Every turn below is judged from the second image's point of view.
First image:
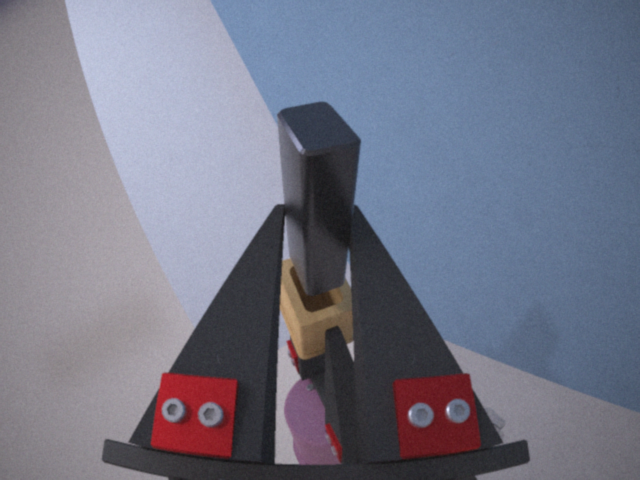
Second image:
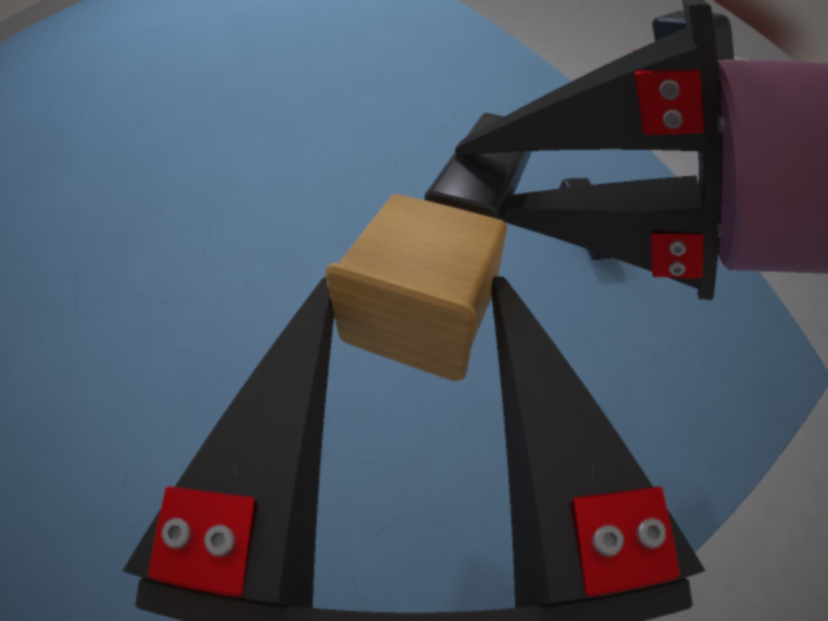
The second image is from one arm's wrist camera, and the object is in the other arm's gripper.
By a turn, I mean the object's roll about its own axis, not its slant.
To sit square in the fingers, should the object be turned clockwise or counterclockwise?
counterclockwise
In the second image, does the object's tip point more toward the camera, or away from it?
toward
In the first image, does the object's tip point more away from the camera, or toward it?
away
